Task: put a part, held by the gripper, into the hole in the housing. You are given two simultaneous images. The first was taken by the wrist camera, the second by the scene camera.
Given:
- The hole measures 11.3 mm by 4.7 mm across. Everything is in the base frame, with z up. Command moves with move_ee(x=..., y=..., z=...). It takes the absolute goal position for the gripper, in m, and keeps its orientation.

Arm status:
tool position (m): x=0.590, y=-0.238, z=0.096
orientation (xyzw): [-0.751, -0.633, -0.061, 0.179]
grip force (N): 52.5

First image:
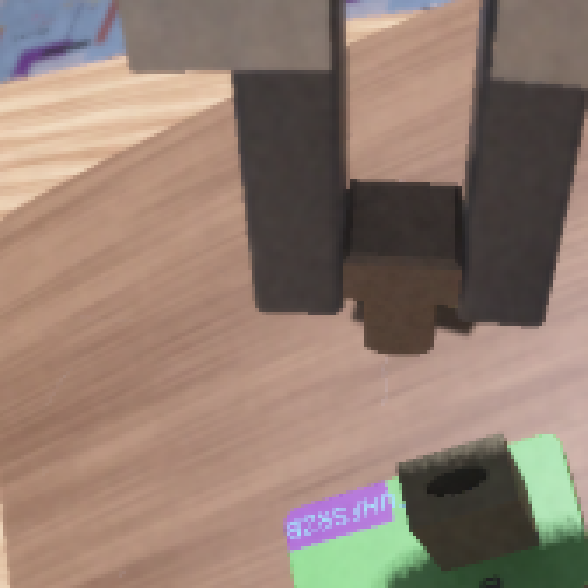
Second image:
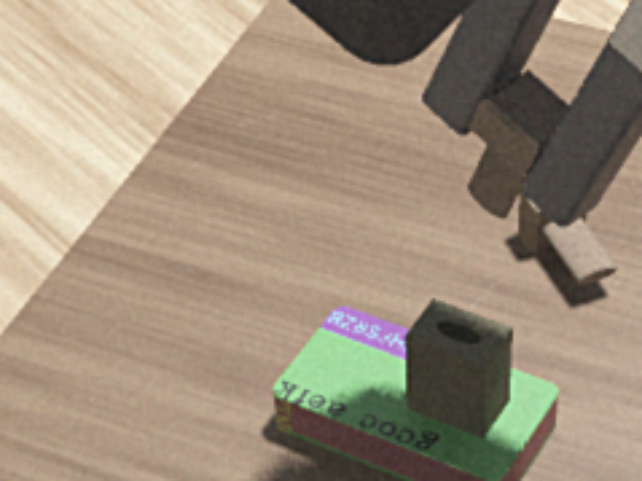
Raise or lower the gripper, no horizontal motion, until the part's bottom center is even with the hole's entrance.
move_ee(x=0.590, y=-0.238, z=0.068)
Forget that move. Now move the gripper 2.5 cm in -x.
move_ee(x=0.565, y=-0.238, z=0.096)
